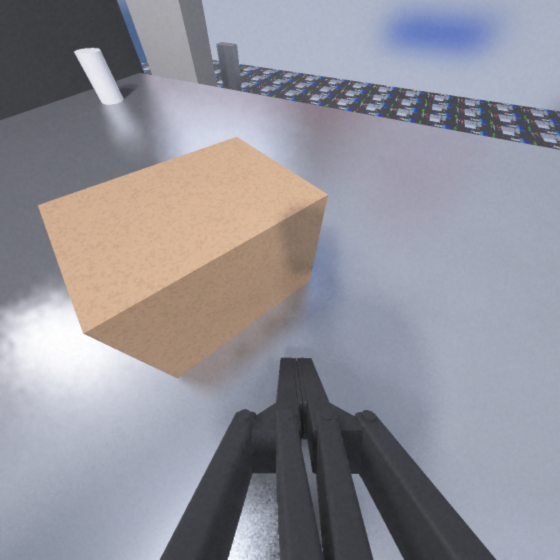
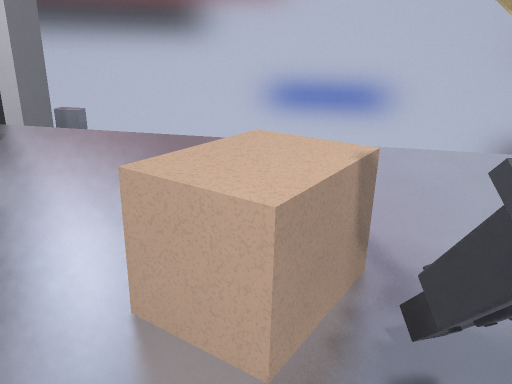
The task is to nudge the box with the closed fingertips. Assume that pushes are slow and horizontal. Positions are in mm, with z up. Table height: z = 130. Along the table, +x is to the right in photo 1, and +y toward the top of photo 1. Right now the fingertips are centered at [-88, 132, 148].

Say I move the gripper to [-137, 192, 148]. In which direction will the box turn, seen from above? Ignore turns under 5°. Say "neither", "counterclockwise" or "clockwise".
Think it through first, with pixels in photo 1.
The push goes from [295, 371] to [225, 284].
In photo 1, it goes mostly up.
The center of mass is at [208, 252]. Projected to the push's height, it's at [216, 272].
The push's line passes through the center of mass.
Pushing up, through the center of mass, slides it with almost no turn.
Answer: neither
